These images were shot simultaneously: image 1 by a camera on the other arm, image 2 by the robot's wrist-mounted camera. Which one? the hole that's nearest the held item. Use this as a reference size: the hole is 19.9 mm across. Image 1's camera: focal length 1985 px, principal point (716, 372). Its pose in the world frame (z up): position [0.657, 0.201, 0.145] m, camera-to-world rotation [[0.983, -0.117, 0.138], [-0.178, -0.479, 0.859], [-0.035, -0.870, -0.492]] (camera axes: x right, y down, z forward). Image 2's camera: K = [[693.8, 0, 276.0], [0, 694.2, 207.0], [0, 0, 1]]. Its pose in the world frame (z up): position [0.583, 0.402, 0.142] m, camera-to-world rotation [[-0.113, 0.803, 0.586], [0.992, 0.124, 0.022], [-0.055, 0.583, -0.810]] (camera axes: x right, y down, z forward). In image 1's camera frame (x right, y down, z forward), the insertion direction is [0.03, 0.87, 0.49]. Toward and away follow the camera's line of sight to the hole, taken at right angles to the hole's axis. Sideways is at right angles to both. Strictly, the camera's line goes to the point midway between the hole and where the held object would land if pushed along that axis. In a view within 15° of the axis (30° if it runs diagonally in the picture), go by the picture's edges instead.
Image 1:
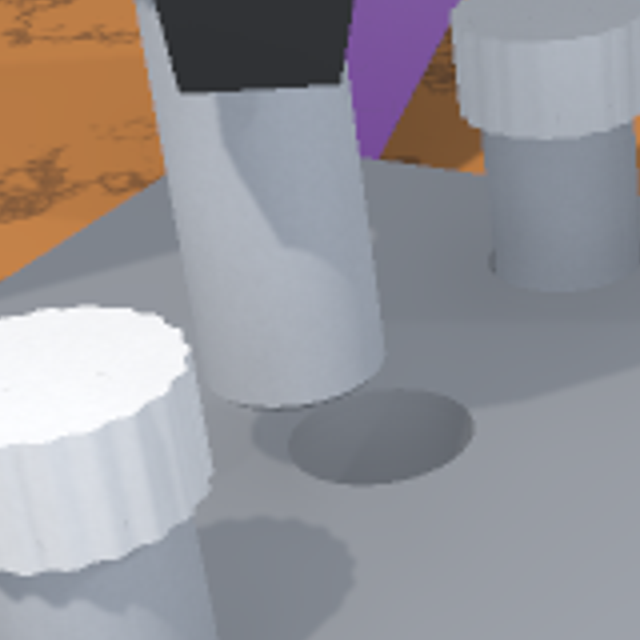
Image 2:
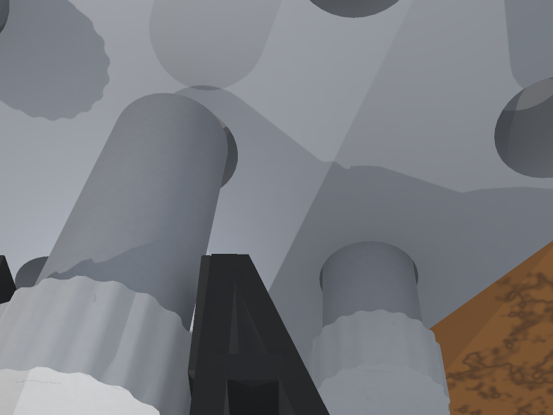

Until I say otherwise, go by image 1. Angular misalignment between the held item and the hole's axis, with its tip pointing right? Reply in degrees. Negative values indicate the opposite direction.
0
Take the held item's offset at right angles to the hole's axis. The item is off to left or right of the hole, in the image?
Left
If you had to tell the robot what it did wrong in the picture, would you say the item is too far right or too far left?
I'd say it's too far left.
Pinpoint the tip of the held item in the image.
(296, 370)
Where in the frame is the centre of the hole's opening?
(381, 435)
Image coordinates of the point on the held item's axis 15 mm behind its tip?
(276, 240)
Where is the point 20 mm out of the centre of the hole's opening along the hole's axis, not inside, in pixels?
(358, 268)
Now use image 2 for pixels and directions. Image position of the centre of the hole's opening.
(183, 152)
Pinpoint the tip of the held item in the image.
(172, 141)
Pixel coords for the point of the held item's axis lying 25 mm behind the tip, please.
(138, 236)
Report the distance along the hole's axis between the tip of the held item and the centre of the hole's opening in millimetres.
9.4 mm
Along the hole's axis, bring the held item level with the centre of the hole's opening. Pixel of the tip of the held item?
(181, 114)
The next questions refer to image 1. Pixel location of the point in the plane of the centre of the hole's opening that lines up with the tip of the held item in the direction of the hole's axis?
(308, 446)
